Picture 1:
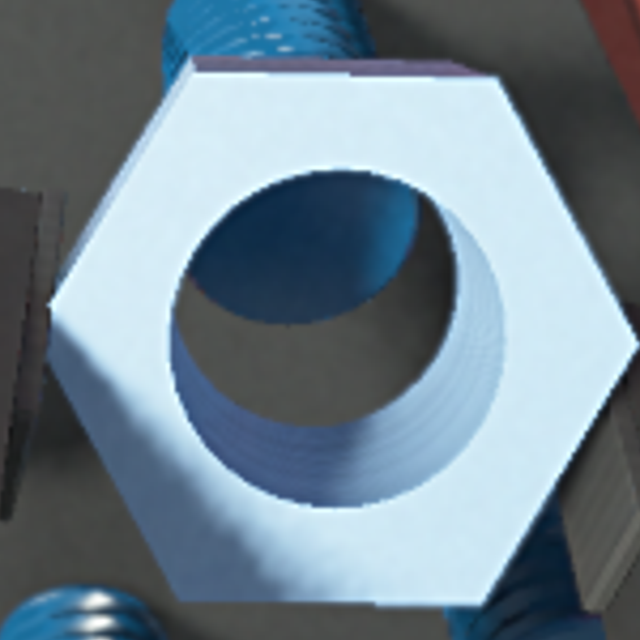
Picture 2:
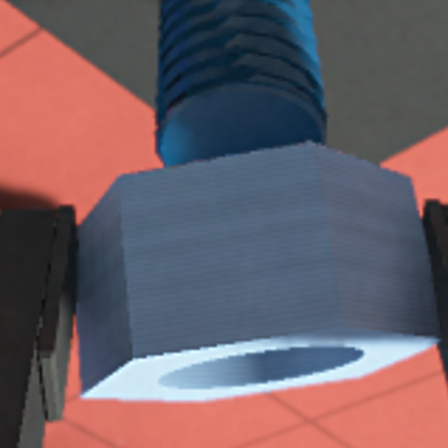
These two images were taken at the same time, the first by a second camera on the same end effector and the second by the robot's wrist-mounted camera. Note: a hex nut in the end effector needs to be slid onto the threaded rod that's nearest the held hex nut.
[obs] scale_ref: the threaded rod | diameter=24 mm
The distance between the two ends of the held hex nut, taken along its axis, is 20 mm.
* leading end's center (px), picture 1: (315, 282)
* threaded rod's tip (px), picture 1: (295, 222)
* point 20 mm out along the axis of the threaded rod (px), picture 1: (317, 352)
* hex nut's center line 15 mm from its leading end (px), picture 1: (331, 322)
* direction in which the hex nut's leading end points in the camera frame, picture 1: [-0.05, 0.00, 1.00]
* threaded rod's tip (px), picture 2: (241, 147)
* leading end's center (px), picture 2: (238, 204)
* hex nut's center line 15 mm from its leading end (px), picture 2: (254, 323)
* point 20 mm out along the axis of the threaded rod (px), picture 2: (248, 272)
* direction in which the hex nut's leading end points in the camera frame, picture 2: [-0.12, -0.88, 0.46]
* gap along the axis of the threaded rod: 9.6 mm
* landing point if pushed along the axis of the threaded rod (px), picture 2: (235, 147)
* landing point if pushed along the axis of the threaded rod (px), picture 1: (304, 224)

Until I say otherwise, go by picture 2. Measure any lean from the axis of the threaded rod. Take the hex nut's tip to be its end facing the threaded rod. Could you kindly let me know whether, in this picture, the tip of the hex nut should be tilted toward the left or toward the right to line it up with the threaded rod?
The tip should be tilted toward the right.

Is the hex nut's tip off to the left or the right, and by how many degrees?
The left, 5.0°

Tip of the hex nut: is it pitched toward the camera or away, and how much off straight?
Toward, 21.0°

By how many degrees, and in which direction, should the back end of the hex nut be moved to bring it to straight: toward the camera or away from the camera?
21.0°, toward the camera

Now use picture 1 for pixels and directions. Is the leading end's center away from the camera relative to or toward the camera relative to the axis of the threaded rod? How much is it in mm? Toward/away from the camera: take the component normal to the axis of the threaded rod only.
0.3 mm away
